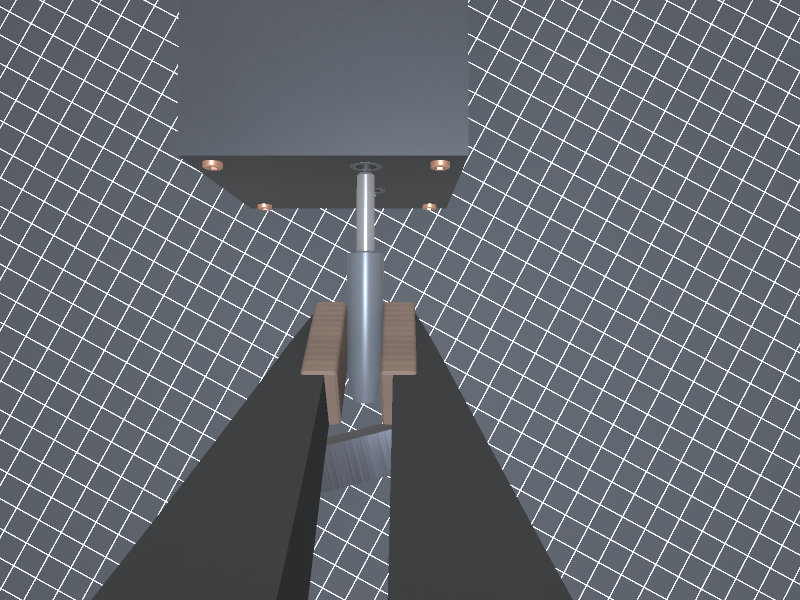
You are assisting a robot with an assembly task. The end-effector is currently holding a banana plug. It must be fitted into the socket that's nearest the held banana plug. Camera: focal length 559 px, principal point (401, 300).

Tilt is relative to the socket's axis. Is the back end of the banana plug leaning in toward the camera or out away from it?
away

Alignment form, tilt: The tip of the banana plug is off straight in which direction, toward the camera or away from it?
The tip is off straight by 2.1° toward the camera.
